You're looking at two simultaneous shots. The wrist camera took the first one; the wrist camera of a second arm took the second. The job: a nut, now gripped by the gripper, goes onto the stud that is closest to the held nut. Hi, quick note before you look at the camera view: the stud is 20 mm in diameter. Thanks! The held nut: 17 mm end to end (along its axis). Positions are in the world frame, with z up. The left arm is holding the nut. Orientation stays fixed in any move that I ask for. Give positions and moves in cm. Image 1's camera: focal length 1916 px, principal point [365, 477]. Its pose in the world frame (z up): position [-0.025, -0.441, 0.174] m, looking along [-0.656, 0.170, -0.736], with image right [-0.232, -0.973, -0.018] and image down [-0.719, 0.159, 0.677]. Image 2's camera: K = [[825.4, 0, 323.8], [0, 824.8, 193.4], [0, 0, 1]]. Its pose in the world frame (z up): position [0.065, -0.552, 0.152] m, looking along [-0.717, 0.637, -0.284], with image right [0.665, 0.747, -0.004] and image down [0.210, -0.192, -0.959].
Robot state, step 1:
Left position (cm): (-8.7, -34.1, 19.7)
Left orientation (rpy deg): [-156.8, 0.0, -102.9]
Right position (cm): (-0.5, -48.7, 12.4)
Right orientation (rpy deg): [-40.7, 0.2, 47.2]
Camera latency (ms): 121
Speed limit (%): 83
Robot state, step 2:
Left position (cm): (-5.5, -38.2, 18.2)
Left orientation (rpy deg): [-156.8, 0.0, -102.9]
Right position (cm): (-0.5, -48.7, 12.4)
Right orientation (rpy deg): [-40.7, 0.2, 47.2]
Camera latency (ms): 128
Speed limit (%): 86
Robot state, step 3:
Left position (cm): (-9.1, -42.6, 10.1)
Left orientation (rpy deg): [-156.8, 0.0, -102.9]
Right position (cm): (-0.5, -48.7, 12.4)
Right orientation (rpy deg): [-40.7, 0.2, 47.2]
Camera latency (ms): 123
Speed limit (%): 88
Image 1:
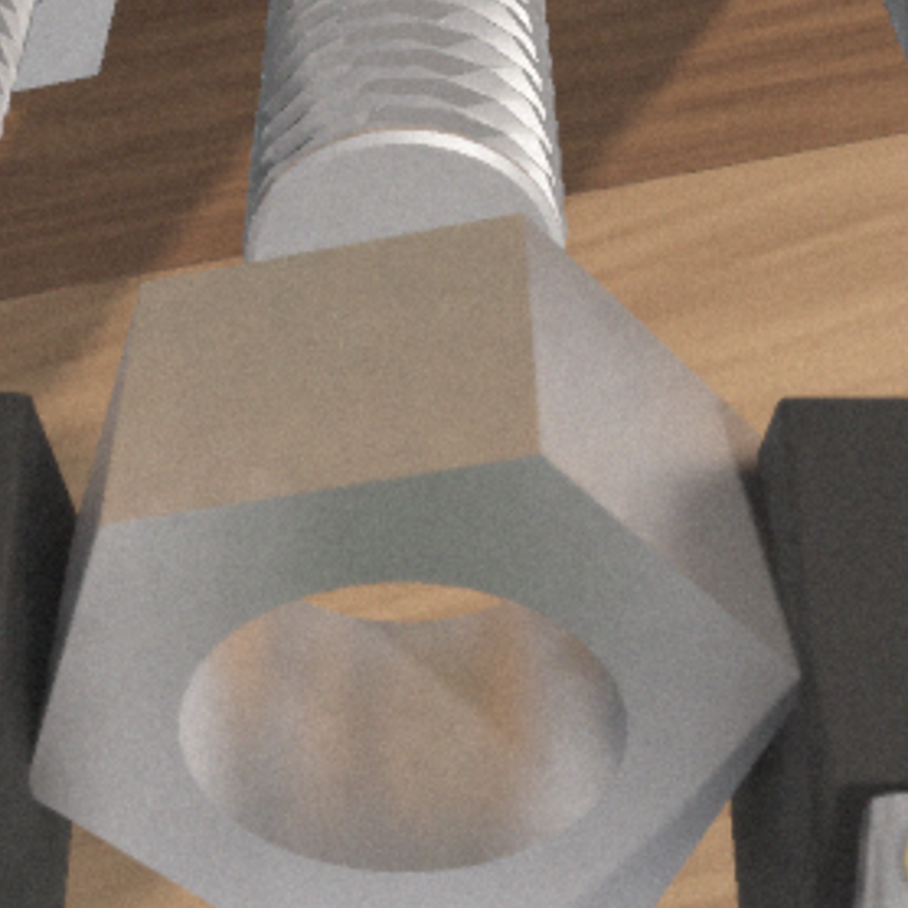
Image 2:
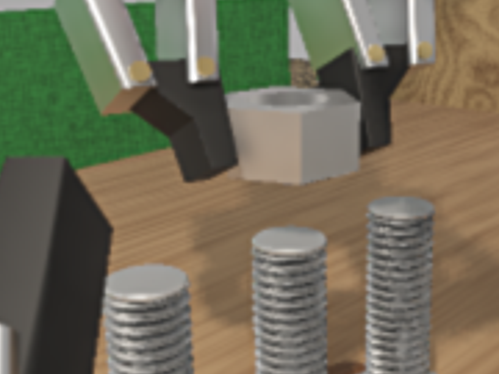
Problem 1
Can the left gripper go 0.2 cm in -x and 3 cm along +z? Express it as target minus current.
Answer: (-0.2, 0.0, 3.0)
